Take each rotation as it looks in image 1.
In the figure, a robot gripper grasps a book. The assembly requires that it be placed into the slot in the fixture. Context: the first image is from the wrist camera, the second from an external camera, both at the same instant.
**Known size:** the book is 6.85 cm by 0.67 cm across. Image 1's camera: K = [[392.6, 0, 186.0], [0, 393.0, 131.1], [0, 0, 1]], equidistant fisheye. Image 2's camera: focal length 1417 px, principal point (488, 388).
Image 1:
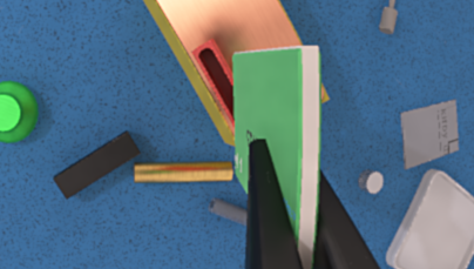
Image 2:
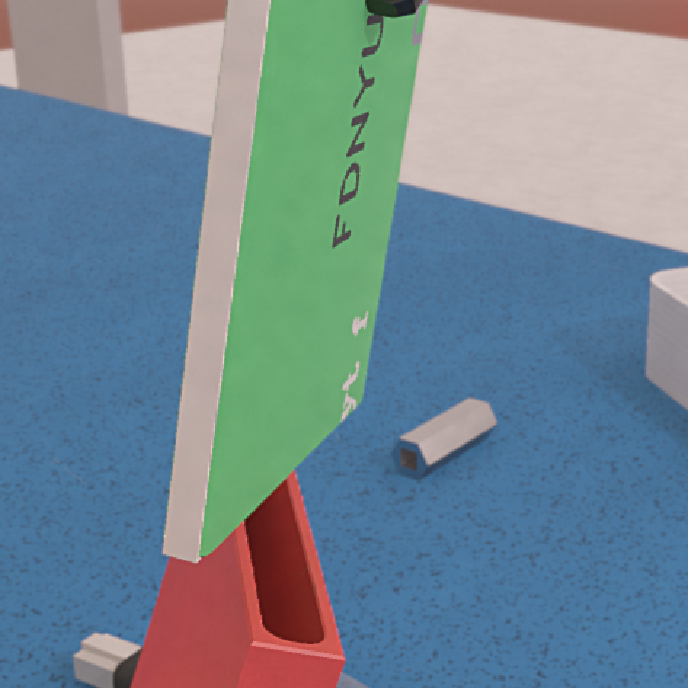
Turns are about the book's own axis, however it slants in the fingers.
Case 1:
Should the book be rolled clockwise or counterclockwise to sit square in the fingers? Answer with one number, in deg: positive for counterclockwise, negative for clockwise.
0
